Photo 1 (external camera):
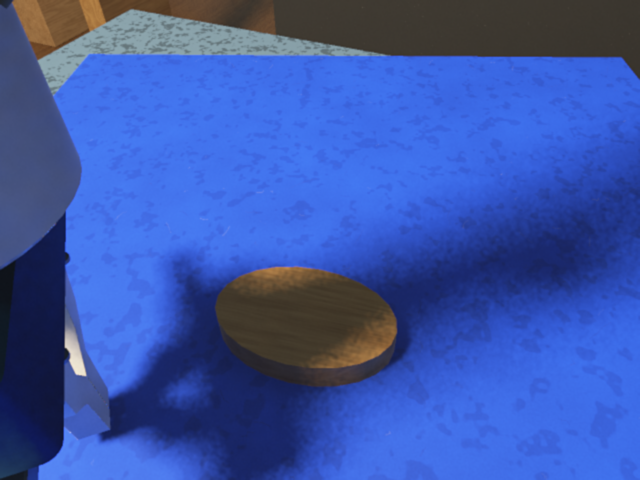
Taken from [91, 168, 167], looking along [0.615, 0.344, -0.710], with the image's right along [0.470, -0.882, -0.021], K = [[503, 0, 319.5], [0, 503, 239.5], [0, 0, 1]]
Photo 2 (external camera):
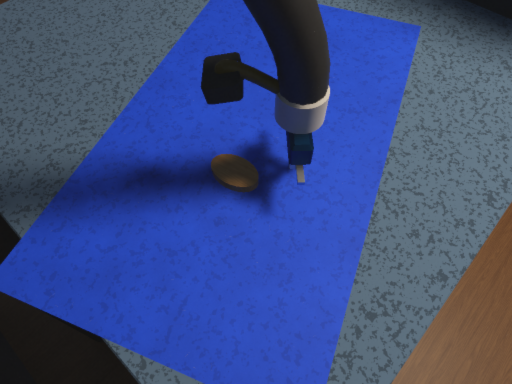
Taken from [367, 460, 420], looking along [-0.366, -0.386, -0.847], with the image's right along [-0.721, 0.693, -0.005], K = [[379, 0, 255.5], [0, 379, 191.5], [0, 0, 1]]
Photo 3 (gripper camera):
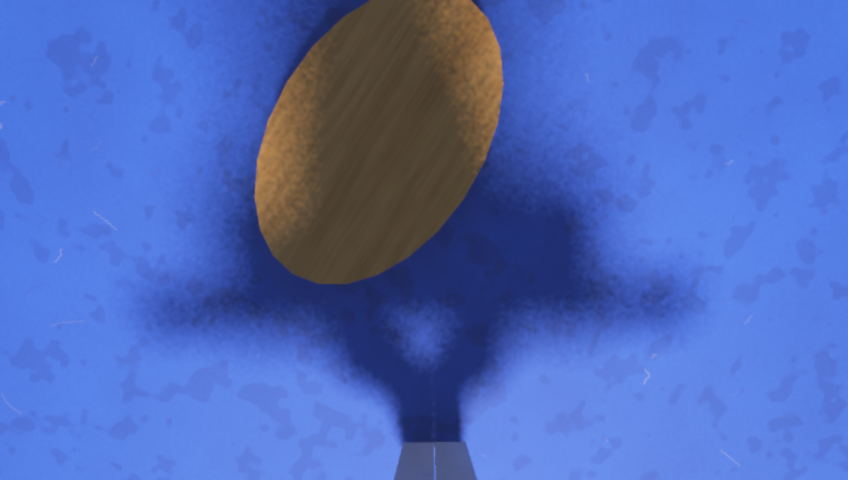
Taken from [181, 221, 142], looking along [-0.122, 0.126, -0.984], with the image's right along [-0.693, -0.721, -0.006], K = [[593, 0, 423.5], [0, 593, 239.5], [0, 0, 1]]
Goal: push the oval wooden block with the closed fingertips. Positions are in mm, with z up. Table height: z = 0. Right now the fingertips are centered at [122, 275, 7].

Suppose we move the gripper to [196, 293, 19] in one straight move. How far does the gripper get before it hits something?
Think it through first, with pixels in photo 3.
Path of the gripper's tip: [434, 461] to [139, 317]
Height above the table: 7 mm to 19 mm
Nothing is in the way.
Answer: All the way

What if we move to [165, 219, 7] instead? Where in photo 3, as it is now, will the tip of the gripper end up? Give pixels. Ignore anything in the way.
[484, 179]

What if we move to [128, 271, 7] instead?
[431, 434]
